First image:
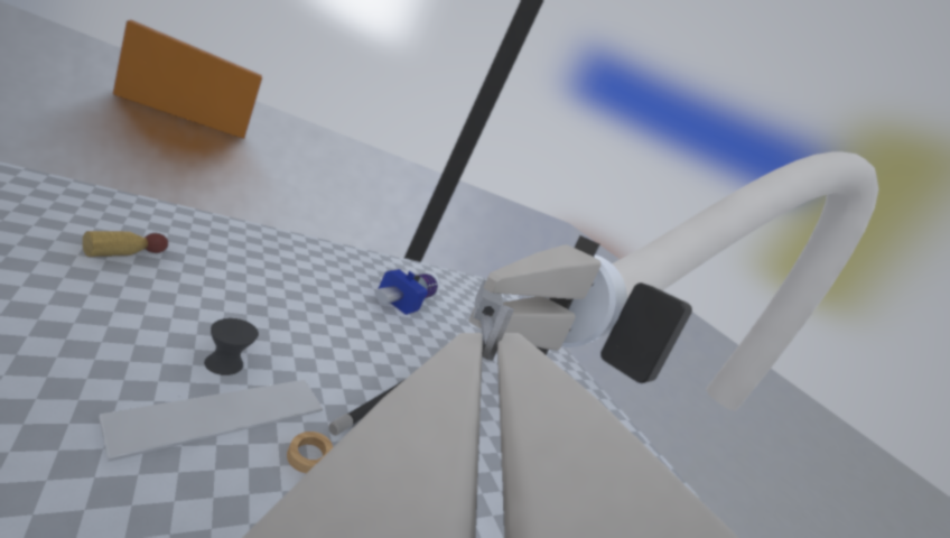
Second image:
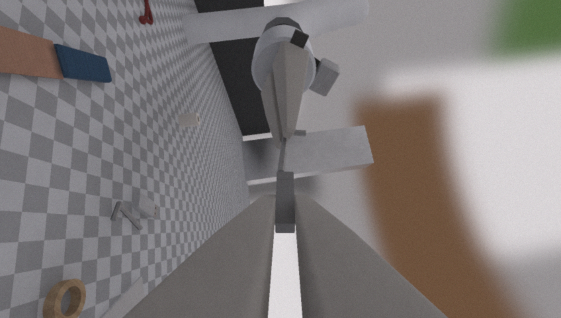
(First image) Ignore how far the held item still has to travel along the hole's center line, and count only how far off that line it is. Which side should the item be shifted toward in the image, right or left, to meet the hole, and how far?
Right, 1 mm
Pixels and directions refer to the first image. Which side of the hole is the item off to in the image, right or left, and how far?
Left, 1 mm
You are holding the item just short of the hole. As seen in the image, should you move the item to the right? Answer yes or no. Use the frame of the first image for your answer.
Yes
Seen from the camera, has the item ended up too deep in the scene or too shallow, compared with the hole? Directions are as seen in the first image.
Too deep
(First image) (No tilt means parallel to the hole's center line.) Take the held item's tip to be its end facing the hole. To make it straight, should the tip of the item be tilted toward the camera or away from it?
The tip should be tilted 4° toward the camera.
